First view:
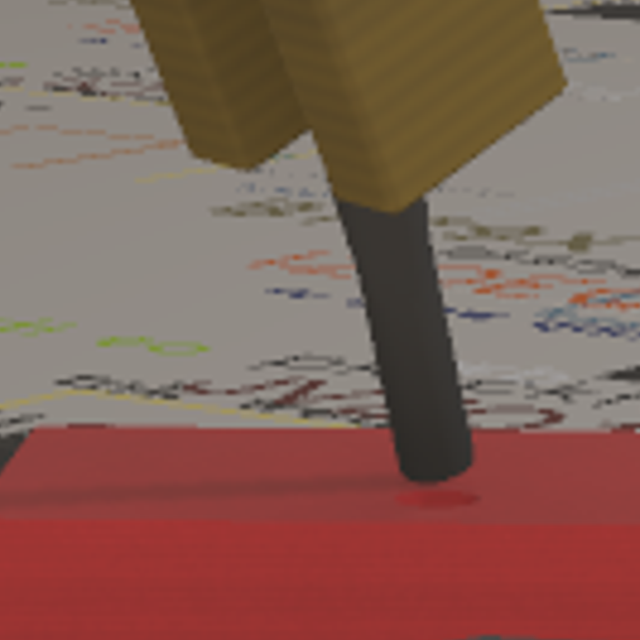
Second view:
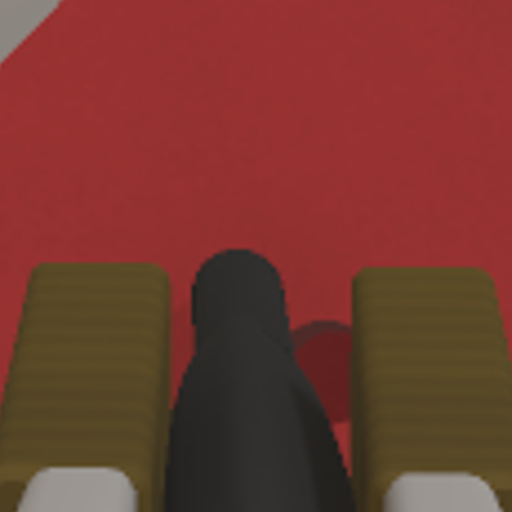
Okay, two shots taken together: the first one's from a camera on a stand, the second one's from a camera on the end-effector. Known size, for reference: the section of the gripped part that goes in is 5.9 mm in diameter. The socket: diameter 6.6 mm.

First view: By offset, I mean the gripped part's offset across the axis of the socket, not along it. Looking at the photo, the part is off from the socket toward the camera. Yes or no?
No

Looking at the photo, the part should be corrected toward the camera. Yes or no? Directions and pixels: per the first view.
Yes

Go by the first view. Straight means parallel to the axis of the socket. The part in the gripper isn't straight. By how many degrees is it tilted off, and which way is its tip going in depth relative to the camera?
17°, tip away from the camera

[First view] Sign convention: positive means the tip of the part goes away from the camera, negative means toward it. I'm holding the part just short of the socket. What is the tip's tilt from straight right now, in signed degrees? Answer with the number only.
17

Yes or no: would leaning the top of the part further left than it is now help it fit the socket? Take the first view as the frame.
no

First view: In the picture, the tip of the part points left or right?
right

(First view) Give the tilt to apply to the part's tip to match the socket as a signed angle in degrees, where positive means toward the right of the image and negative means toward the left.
-10°
